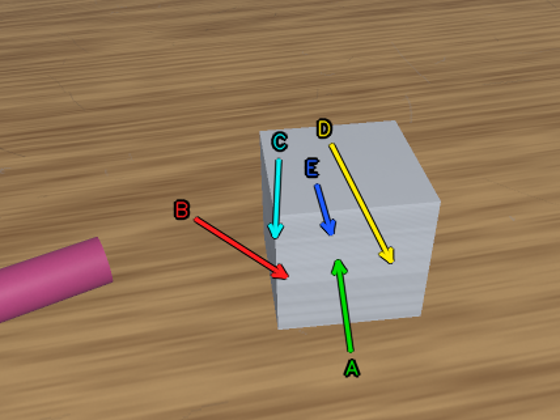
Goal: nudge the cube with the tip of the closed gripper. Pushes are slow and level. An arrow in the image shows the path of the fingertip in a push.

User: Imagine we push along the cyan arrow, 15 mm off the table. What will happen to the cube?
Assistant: It slides, and turns counterclockwise by about 40° (seen from above).
